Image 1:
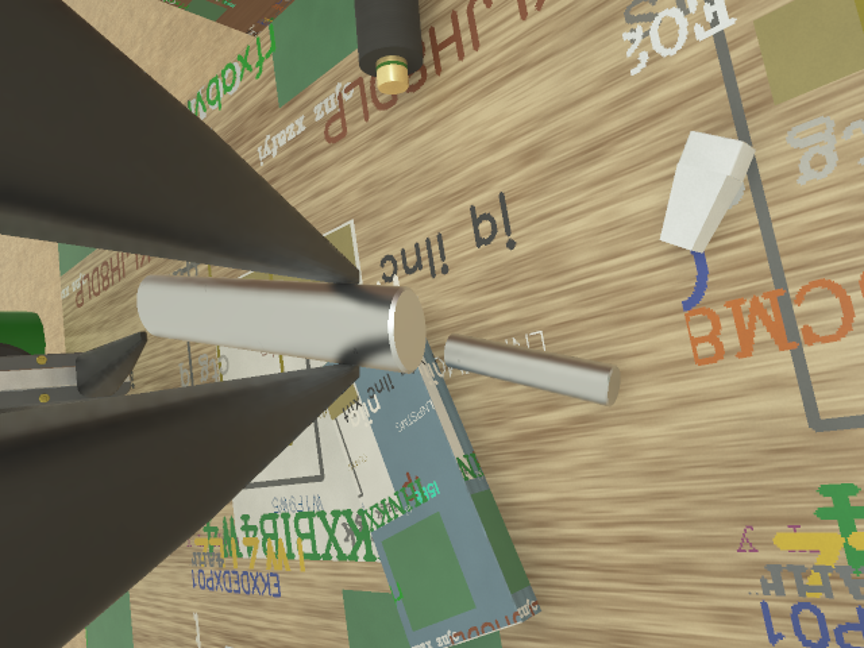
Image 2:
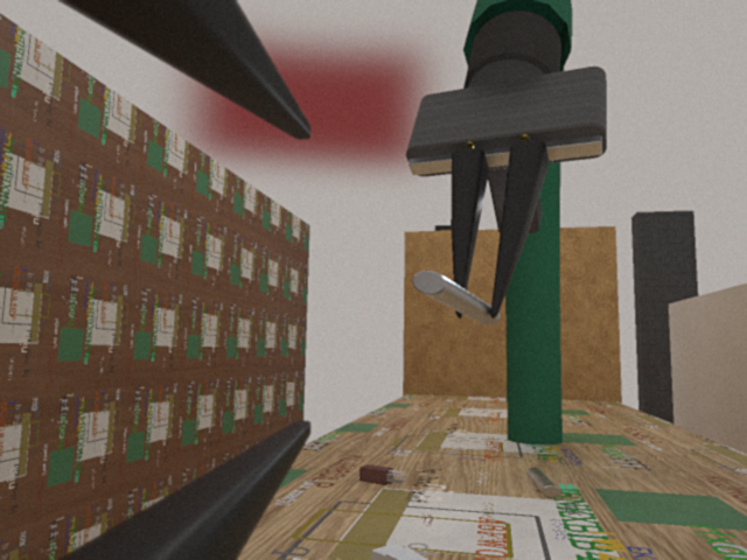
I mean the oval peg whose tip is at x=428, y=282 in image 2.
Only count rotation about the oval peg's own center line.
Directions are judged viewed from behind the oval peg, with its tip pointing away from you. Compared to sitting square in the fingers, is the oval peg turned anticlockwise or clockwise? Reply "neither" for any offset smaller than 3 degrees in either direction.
Anticlockwise
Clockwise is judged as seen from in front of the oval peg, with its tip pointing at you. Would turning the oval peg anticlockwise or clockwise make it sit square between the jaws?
Anticlockwise
